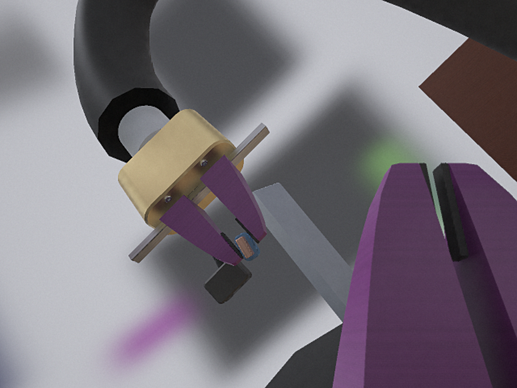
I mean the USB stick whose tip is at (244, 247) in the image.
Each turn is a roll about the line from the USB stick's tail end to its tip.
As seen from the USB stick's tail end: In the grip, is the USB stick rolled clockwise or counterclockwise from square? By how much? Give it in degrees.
Counterclockwise, 13°

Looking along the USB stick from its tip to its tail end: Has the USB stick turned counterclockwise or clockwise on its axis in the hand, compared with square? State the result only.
Clockwise

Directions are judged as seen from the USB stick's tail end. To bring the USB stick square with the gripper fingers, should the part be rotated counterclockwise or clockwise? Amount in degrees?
Clockwise, 13°

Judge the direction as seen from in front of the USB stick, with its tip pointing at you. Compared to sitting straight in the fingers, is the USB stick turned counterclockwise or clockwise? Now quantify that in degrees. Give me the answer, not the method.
Clockwise, 13°
